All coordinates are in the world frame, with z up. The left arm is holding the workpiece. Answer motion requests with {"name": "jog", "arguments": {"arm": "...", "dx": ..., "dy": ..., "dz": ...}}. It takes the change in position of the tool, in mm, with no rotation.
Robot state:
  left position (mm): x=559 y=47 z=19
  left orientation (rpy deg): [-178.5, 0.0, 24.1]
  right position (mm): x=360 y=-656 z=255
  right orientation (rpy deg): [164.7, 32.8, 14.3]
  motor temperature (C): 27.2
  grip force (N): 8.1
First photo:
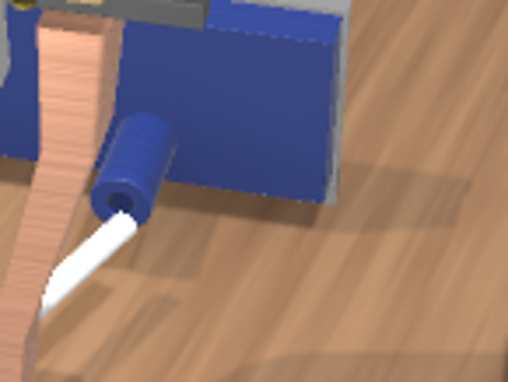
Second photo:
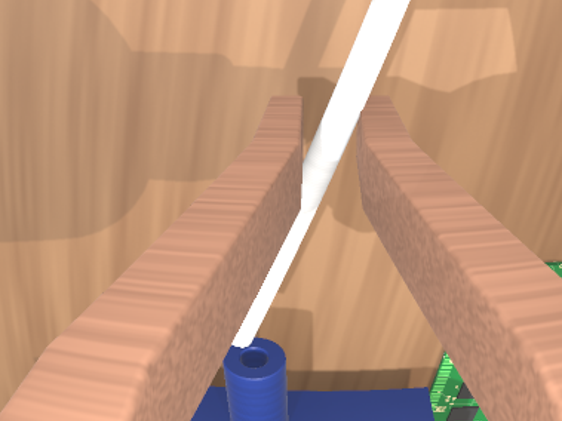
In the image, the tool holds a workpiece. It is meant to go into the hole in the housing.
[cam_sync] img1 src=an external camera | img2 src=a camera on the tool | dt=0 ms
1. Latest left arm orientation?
[-178.5, 0.0, 24.1]
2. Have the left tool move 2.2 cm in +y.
{"name": "jog", "arguments": {"arm": "left", "dx": 0, "dy": 22, "dz": 0}}
